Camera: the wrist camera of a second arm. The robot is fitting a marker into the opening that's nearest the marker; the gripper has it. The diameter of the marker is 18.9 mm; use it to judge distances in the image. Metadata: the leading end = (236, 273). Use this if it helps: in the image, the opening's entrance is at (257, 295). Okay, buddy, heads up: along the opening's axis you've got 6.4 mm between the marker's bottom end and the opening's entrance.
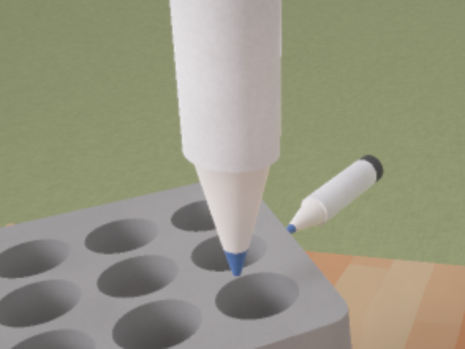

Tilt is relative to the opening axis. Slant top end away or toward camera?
away

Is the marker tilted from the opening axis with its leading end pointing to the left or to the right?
left

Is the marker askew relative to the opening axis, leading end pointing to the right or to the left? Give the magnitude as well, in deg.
left, 7°

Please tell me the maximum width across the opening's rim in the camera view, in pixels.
84 px

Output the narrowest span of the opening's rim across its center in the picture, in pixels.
46 px

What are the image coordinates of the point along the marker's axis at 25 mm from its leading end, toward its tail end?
(233, 174)

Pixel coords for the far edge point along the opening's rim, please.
(252, 273)

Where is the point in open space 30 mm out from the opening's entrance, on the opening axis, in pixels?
(235, 176)

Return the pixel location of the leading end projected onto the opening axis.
(253, 271)

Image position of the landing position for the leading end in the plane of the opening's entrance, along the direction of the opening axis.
(241, 297)
